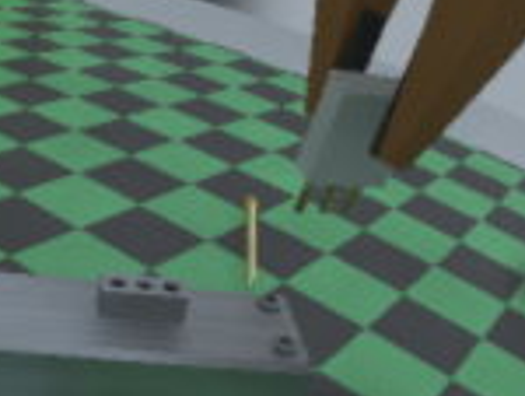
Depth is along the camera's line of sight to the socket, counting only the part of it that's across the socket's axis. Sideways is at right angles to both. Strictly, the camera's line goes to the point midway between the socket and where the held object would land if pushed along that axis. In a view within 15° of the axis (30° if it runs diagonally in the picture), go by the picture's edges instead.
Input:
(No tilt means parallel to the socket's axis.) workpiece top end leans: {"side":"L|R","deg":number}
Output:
{"side":"R","deg":6}
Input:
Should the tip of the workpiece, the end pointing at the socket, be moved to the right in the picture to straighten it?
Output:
Yes
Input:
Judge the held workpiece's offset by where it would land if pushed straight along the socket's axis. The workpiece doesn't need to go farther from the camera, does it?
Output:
No, it doesn't.
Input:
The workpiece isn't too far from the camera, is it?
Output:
Yes, it is.
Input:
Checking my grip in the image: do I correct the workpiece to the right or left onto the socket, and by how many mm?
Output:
Left, 29.7 mm
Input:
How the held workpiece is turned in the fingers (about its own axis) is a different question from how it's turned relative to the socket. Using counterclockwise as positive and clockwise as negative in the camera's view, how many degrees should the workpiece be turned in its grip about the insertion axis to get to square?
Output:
+20°
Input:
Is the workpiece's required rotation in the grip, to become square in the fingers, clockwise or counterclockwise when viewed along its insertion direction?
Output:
Counterclockwise
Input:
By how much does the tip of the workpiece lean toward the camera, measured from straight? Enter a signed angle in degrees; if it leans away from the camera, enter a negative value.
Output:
-19°
